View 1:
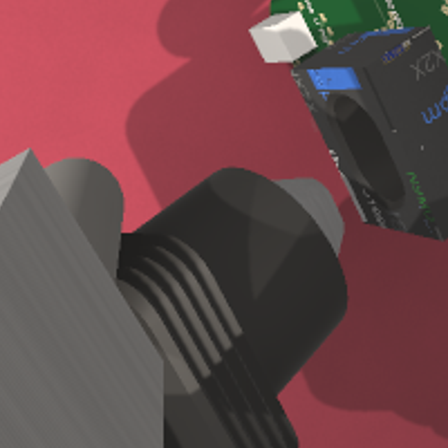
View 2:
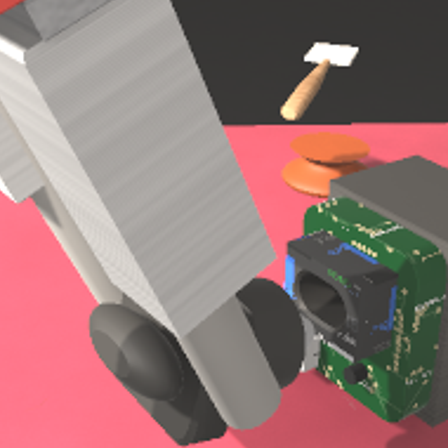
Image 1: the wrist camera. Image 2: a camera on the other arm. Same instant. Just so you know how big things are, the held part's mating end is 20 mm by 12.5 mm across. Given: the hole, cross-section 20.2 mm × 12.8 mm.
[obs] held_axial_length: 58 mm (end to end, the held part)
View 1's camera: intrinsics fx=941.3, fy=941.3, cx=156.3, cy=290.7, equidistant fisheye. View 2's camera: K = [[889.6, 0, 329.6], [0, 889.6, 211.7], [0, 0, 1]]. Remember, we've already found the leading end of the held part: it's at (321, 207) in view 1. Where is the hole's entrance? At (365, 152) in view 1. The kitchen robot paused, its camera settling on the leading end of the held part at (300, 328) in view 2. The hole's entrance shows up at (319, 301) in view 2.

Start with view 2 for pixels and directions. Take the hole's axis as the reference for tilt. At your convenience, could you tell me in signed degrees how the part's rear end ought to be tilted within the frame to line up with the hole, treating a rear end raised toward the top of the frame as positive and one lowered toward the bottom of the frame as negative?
-10.9°

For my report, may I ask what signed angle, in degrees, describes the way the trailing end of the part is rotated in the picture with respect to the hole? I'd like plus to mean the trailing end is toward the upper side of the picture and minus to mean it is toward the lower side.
+10.9°

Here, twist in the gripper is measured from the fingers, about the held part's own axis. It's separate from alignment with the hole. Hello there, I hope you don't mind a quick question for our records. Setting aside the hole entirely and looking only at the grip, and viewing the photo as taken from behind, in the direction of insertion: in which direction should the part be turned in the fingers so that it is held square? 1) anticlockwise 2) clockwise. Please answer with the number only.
1

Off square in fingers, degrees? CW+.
+3.2°

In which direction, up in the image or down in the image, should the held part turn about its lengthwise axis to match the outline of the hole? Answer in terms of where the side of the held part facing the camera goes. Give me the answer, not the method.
Up

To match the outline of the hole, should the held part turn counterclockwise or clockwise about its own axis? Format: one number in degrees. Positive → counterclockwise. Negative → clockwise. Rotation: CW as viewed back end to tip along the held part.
+3.2

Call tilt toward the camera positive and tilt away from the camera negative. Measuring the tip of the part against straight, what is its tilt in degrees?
-10.6°

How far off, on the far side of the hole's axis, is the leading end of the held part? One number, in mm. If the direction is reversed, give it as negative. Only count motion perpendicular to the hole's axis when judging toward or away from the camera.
-1.8

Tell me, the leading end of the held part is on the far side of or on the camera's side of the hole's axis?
Camera's side
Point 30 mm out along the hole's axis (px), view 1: (219, 253)
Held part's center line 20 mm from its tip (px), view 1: (243, 280)
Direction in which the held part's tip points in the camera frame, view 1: [0.68, -0.60, 0.42]
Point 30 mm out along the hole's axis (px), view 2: (229, 336)
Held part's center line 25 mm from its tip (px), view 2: (226, 337)
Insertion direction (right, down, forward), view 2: [0.76, -0.24, 0.61]
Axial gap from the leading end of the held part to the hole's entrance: 10.4 mm
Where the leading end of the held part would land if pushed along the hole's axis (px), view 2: (329, 316)
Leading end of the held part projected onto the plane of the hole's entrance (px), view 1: (367, 174)

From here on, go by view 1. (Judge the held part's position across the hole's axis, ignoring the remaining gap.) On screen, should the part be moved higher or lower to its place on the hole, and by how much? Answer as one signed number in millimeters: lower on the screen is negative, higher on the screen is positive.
+3.3 mm

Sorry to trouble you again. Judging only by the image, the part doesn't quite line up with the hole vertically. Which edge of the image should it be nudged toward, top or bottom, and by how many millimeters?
Top, 3.3 mm

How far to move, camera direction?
3.9 mm toward the camera.

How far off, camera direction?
3.9 mm too far from the camera.
